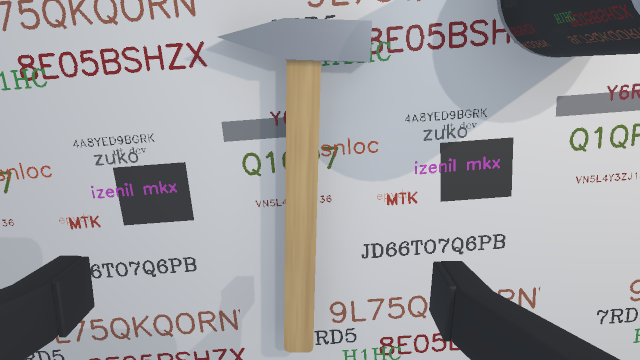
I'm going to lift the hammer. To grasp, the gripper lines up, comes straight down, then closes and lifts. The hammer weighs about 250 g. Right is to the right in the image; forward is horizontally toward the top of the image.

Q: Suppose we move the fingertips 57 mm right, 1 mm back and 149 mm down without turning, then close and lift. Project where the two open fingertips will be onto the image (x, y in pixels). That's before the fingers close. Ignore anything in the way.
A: (311, 165) and (462, 168)

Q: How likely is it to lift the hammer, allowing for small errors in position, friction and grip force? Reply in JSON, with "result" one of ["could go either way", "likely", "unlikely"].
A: {"result": "unlikely"}

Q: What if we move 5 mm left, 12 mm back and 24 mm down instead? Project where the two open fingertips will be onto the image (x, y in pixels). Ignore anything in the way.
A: (117, 279) and (393, 283)

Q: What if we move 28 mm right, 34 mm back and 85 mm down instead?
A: (250, 262) and (440, 264)
